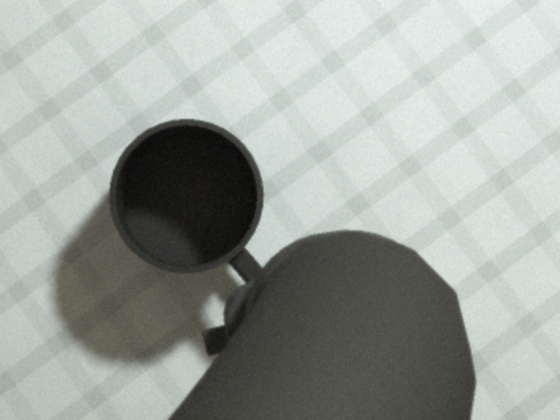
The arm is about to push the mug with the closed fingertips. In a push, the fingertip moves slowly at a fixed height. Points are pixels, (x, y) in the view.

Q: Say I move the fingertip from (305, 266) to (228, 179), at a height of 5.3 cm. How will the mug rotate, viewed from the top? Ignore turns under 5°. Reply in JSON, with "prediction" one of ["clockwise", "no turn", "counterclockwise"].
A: {"prediction": "counterclockwise"}
